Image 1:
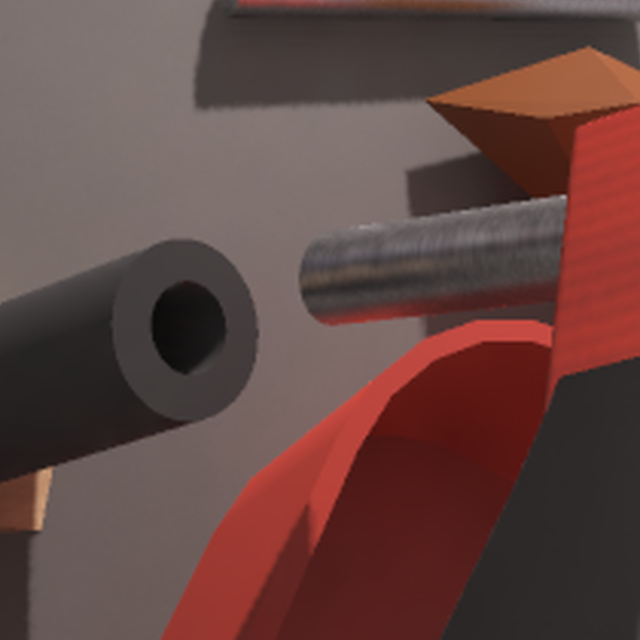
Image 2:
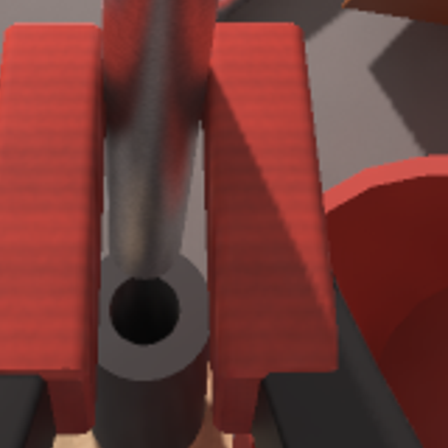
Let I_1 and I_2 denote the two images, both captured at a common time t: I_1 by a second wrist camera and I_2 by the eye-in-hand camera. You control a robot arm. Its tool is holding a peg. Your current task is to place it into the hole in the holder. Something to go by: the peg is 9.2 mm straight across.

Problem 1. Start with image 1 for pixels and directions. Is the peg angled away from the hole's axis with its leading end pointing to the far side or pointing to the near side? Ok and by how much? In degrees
5 deg to the far side
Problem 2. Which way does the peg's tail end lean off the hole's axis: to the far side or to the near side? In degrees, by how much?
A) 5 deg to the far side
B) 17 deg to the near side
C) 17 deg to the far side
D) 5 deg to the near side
D
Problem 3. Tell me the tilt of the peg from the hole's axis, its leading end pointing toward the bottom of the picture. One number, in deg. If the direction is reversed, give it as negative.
-9
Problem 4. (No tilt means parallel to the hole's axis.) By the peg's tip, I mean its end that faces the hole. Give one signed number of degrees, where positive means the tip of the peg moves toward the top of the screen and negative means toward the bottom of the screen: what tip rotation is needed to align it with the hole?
-9
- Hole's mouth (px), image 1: (189, 327)
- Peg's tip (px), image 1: (334, 277)
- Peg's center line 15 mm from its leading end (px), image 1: (454, 261)
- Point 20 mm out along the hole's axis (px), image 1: (340, 275)
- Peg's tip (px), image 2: (145, 241)
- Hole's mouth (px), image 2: (144, 309)
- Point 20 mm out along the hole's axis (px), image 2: (143, 238)
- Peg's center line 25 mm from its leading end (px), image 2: (149, 167)
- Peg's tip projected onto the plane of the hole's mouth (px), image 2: (145, 308)
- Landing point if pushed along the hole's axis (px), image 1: (191, 327)
